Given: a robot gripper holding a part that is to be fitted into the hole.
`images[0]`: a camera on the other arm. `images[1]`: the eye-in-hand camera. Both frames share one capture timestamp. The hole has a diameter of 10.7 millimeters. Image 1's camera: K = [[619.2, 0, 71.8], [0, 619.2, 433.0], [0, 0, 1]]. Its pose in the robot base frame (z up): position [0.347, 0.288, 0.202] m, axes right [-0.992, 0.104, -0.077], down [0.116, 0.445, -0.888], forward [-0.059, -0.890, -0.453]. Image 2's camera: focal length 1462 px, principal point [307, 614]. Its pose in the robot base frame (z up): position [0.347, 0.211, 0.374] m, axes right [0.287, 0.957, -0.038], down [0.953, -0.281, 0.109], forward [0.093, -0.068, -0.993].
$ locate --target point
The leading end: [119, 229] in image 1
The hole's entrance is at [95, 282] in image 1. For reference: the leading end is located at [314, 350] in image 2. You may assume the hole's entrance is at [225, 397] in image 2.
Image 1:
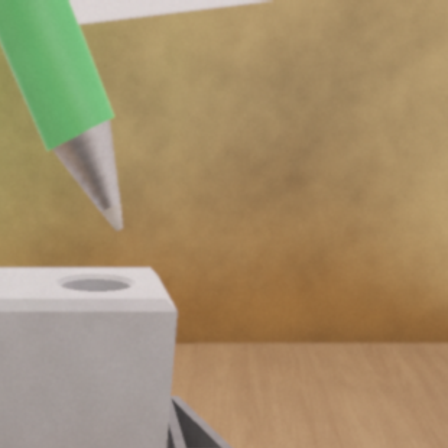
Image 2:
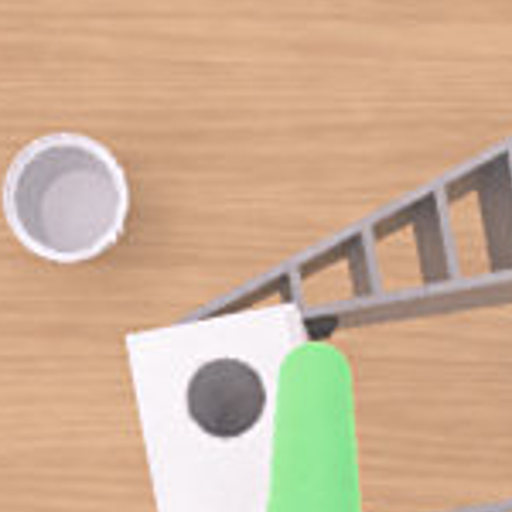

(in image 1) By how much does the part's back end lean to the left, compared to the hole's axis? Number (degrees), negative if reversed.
25
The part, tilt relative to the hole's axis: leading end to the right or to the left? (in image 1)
right
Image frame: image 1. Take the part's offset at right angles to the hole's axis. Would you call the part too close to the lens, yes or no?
Yes
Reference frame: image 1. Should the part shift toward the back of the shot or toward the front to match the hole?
Toward the back
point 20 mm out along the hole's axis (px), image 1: [98, 134]
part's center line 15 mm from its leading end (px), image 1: [69, 106]
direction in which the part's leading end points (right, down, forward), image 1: [0.42, 0.82, 0.38]
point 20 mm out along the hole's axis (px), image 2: [205, 378]
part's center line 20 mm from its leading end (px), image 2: [313, 401]
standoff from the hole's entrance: 9.6 mm
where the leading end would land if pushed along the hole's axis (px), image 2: [318, 360]
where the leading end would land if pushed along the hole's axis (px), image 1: [117, 304]
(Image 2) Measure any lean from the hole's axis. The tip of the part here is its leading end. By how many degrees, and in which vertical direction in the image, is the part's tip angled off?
25° up
